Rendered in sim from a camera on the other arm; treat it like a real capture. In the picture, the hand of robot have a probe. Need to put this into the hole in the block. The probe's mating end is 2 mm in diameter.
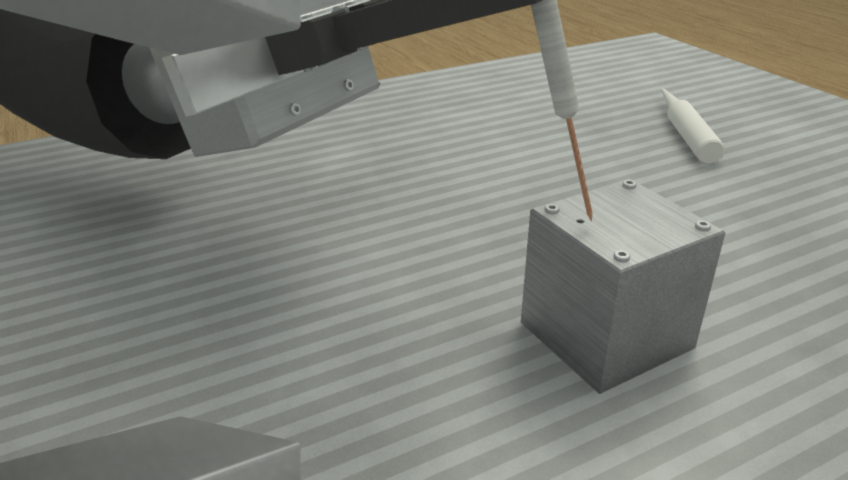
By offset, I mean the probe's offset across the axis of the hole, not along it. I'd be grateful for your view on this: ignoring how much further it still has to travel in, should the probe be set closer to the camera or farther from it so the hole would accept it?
farther

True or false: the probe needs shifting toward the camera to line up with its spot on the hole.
False

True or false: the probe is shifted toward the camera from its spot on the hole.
True

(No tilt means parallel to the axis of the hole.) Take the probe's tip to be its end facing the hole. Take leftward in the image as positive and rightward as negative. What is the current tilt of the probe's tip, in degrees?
-18°

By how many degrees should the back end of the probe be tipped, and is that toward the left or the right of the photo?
18°, toward the right.

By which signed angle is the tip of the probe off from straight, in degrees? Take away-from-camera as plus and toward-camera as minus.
-7°

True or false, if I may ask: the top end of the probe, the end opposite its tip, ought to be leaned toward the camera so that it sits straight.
True

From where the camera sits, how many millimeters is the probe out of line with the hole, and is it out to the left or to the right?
3.8 mm, to the right

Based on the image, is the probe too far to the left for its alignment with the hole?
No

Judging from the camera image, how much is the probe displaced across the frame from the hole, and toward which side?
3.8 mm toward the right
